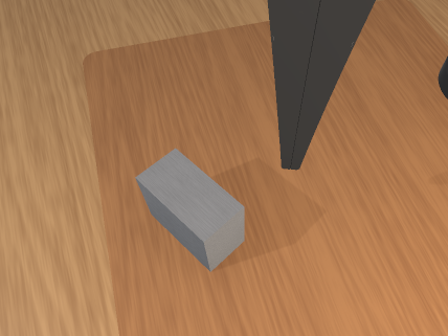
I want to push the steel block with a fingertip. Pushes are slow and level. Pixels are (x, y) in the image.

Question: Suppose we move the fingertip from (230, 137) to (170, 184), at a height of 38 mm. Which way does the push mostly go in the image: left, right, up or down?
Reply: left

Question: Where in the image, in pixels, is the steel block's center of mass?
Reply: (193, 211)

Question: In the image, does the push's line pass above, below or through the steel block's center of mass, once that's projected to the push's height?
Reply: Above it

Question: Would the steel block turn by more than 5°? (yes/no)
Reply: yes
